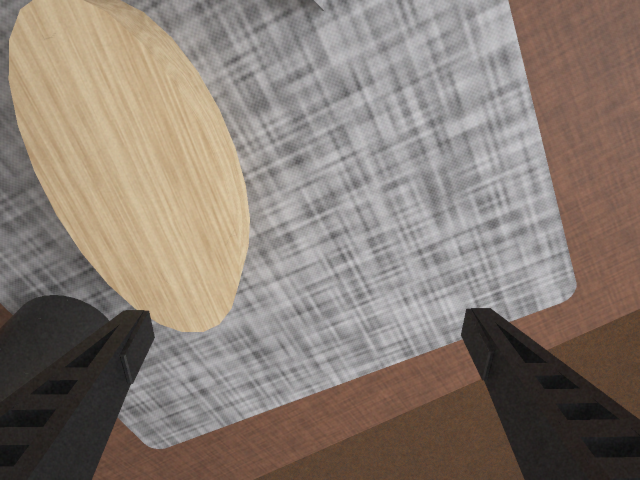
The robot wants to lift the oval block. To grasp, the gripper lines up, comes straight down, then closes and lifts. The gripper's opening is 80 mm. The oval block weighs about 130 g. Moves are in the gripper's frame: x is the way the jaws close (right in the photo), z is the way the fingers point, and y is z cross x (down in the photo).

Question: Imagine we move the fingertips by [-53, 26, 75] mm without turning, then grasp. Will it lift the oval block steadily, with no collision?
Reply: Yes

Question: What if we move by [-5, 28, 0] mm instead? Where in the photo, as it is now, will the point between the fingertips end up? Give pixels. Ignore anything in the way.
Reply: [290, 399]

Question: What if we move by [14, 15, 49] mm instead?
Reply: [346, 272]
